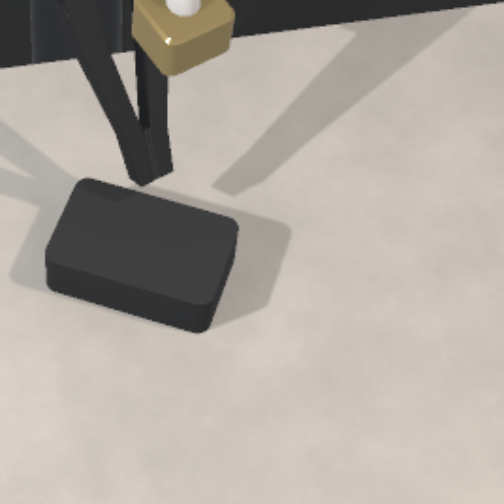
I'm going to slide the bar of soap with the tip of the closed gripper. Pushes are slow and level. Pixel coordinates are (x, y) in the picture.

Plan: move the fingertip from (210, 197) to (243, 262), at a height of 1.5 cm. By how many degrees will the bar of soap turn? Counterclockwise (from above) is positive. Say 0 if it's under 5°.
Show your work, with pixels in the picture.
In the picture, it goes mostly down.
The center of mass is at (141, 254).
The push's line passes right of the center of mass.
Pushing down, right of the center of mass, turns it clockwise.
Answer: -24
